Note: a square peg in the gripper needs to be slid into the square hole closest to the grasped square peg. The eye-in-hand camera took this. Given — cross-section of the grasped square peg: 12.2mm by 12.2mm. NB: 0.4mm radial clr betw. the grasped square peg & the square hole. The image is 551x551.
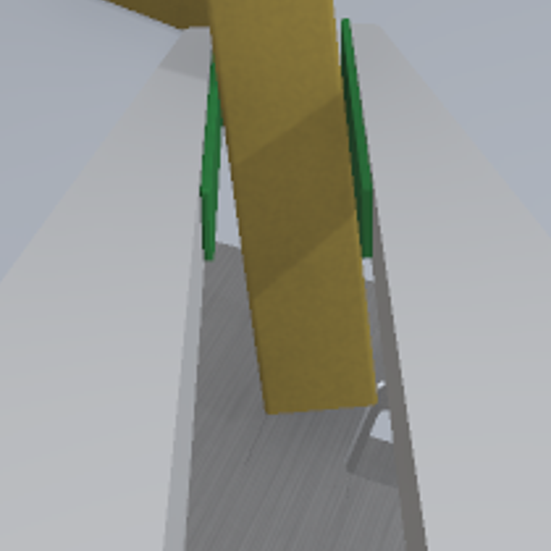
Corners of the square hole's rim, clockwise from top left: (380, 381), (494, 413), (466, 508), (343, 468)
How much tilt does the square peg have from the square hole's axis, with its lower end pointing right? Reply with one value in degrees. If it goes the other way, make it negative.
5
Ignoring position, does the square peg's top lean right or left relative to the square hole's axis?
Left
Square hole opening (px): (421, 440)
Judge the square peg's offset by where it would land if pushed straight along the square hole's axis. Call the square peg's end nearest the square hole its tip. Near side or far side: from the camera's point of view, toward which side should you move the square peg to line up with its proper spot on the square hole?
Near side
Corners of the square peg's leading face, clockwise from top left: (264, 335), (369, 326), (378, 405), (264, 415)
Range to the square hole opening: 14.6 cm
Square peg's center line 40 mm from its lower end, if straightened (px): (314, 49)
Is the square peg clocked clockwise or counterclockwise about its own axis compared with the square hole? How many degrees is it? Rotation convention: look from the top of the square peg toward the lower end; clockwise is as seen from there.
Counterclockwise, 22°
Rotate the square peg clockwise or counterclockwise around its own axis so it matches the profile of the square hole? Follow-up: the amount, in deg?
Clockwise, 22°
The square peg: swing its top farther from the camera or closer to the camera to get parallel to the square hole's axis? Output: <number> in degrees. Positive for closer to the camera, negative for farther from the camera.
2
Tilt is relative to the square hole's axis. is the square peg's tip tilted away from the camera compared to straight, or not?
no
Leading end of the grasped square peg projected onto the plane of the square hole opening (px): (319, 395)
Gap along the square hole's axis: 4 mm
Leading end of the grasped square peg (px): (318, 368)
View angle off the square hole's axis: 45°
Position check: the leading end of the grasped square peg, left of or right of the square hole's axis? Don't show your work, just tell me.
Left
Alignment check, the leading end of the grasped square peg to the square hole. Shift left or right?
Right
